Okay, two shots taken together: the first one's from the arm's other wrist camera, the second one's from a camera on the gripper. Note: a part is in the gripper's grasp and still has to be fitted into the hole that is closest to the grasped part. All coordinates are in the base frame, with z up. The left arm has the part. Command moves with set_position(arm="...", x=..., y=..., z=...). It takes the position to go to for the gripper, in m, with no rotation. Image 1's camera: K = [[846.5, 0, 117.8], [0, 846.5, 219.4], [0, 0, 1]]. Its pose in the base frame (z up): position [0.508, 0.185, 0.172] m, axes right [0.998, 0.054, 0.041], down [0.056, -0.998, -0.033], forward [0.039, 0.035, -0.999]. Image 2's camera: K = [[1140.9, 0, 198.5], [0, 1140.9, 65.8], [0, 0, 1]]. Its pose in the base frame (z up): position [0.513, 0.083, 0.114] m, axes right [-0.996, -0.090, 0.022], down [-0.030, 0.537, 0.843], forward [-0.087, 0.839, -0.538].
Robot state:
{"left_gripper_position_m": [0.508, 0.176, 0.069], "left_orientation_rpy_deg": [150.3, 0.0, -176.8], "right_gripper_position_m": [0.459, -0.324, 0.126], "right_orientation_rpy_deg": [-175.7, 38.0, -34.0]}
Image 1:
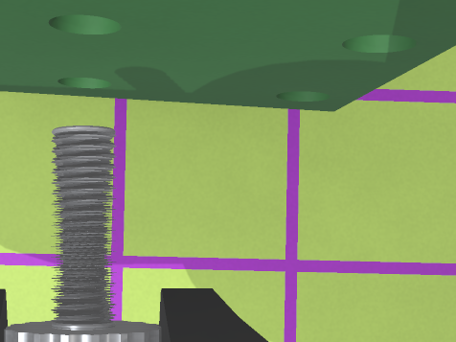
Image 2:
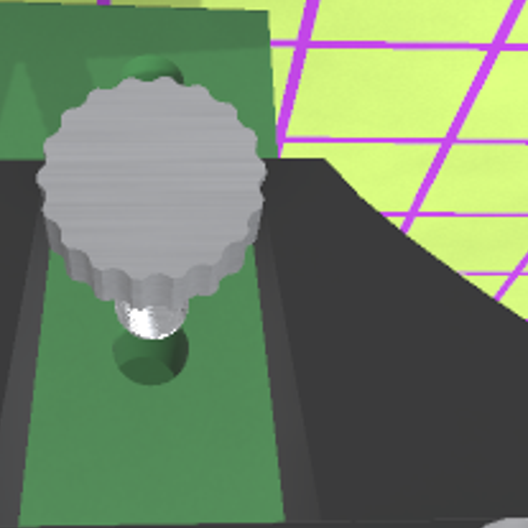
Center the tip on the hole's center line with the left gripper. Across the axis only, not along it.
set_position(arm="left", x=0.507, y=0.176, z=0.069)
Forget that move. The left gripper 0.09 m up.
set_position(arm="left", x=0.508, y=0.176, z=0.159)
